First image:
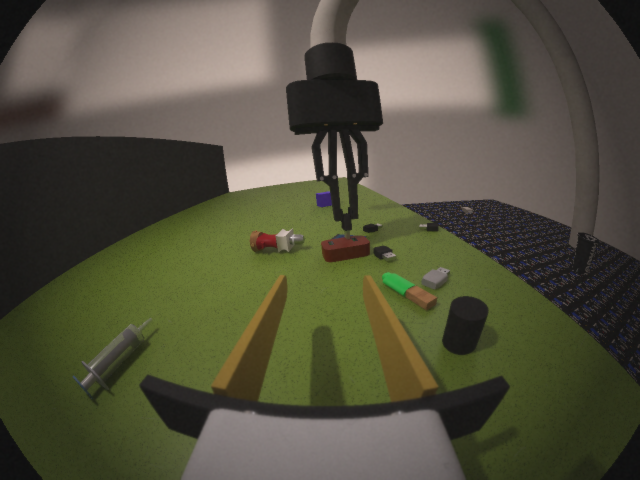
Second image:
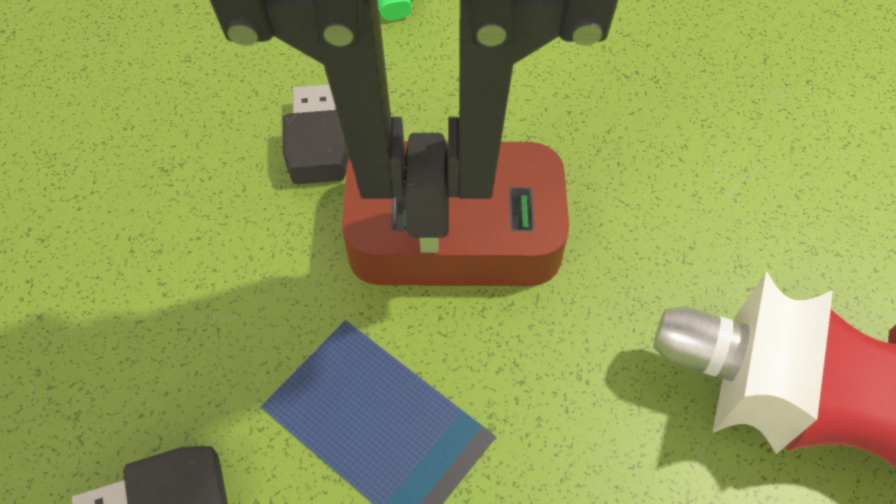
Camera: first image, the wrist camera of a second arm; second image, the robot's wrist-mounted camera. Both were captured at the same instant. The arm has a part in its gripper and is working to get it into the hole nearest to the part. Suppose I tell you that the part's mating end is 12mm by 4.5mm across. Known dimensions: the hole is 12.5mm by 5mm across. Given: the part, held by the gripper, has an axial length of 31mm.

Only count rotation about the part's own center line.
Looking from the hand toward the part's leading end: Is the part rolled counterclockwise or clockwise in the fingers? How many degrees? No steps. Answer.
0 degrees
